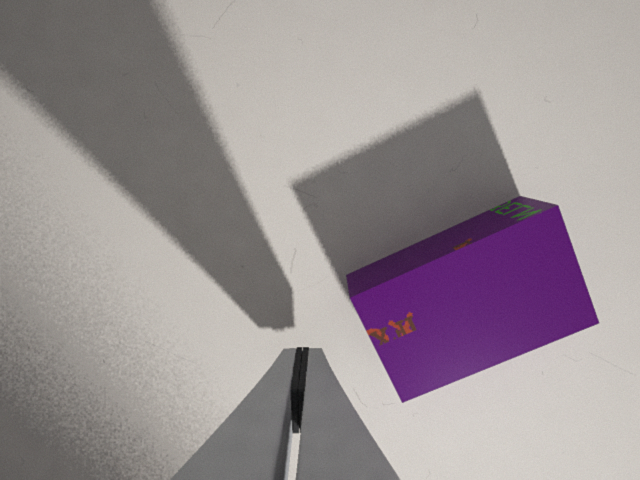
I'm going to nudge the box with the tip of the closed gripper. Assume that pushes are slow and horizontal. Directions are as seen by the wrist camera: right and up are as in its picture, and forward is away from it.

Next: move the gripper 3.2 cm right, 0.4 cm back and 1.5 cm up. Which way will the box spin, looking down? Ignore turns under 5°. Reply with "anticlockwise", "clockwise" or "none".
none

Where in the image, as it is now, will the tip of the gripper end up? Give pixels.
(392, 327)

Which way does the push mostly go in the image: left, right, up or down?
right

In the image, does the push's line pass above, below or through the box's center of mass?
Through it
